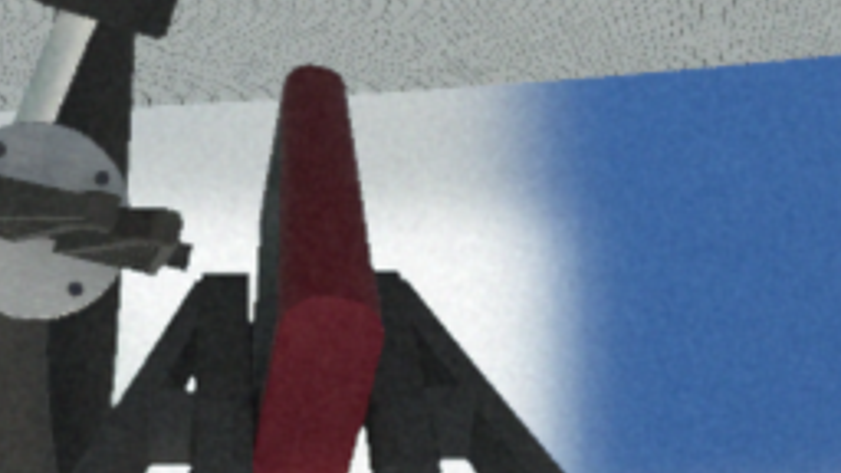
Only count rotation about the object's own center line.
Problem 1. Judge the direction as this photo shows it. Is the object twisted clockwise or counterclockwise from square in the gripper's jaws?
clockwise
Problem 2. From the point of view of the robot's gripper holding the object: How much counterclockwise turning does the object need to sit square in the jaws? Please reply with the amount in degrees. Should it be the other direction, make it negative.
+9
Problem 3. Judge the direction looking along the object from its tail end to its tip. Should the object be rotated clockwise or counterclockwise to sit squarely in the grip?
counterclockwise
